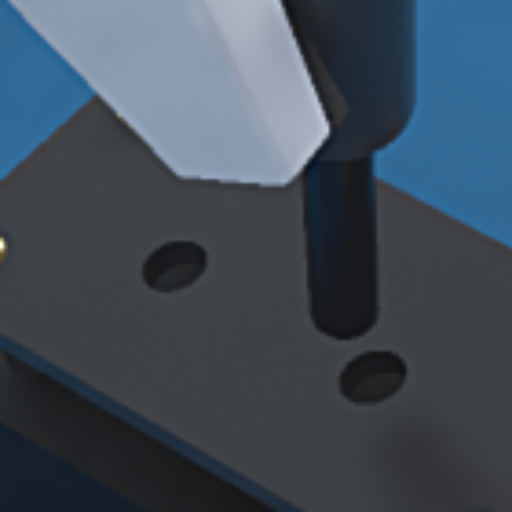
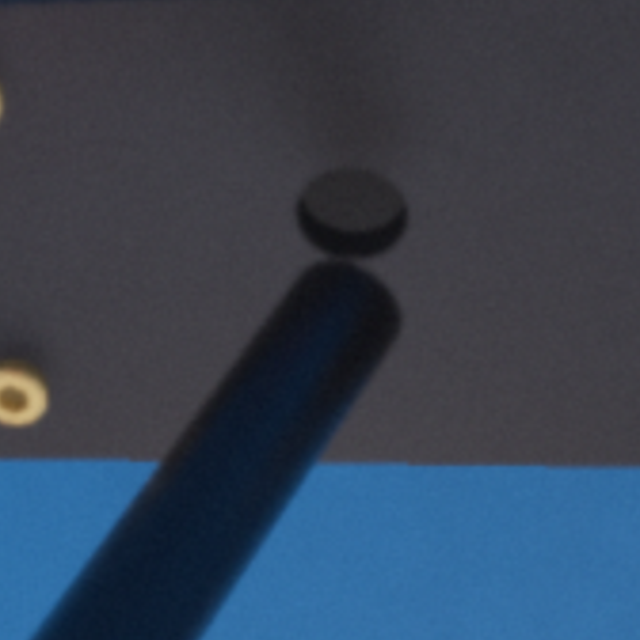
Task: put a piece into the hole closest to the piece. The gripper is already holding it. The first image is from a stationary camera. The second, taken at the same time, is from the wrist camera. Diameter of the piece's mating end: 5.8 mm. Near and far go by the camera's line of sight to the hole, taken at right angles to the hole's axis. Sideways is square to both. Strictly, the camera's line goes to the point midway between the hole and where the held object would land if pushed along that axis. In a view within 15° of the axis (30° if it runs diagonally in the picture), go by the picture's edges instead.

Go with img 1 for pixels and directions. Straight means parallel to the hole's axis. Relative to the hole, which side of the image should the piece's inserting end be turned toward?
Right
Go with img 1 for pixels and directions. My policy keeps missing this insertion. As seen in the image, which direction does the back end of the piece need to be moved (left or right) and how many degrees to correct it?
Left, 10 degrees
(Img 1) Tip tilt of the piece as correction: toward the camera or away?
As correction, the tip should be tilted 17° toward the camera.
